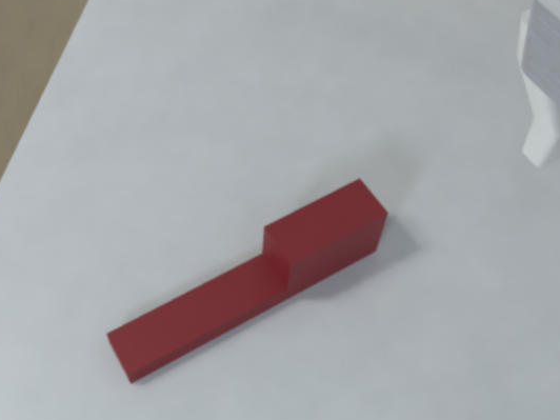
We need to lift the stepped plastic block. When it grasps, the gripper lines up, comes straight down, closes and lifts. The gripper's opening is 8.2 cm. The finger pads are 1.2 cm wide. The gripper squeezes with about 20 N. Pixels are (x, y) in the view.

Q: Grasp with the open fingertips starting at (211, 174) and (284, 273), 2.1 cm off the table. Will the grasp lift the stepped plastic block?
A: No
